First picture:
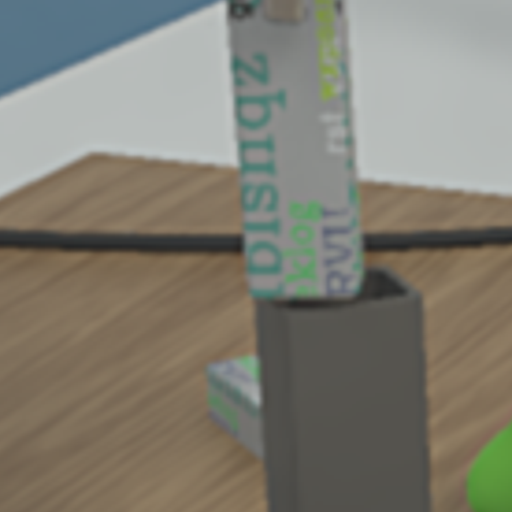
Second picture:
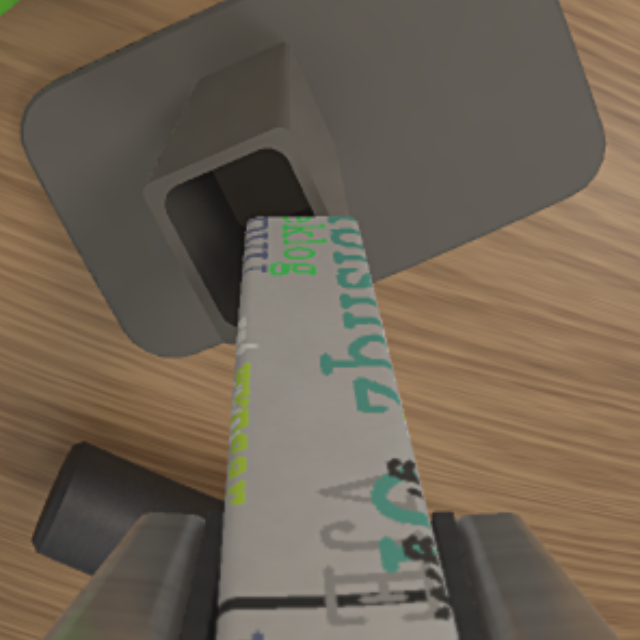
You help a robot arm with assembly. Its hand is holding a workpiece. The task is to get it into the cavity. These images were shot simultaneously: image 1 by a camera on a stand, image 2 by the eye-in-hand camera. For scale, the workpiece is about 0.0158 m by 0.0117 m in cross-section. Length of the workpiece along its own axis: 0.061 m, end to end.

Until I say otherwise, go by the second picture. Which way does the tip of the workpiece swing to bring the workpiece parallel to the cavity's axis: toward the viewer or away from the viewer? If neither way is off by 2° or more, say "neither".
neither
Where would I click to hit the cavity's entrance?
(254, 241)
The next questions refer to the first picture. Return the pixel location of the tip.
(307, 288)
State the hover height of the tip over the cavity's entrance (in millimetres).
1.9 mm
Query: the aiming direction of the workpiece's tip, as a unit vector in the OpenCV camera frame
[0.00, 0.92, 0.40]
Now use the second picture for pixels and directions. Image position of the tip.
(302, 281)
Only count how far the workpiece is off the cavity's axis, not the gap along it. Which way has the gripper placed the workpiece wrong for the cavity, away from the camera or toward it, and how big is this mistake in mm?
Away from the camera, 3.6 mm.
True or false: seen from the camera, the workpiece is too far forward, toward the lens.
False
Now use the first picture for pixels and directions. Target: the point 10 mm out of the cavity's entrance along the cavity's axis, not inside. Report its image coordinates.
(334, 224)
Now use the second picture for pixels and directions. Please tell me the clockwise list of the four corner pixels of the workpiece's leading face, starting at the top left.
(255, 222), (348, 221), (347, 335), (259, 336)
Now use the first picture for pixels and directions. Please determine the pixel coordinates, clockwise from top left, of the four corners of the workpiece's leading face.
(263, 278), (357, 276), (352, 298), (255, 300)
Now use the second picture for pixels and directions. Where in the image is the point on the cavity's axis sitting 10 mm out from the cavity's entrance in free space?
(250, 281)
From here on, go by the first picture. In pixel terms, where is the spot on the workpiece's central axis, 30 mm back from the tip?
(293, 88)
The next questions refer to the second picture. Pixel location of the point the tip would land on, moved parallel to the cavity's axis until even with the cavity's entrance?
(302, 273)
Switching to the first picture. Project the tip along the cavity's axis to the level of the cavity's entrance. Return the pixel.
(308, 300)
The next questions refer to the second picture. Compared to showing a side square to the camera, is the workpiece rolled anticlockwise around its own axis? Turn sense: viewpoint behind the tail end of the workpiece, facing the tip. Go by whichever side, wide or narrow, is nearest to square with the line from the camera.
no
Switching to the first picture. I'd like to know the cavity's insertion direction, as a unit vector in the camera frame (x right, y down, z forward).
[-0.01, 0.92, 0.38]
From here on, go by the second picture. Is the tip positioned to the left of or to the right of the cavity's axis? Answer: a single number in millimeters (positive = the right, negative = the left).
5.4
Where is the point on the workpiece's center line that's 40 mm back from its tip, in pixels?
(321, 536)
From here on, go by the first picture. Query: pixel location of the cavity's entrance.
(337, 289)
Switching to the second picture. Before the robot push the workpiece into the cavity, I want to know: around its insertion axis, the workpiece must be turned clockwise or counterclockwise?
Counterclockwise
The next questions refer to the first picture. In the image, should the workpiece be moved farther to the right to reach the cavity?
Yes
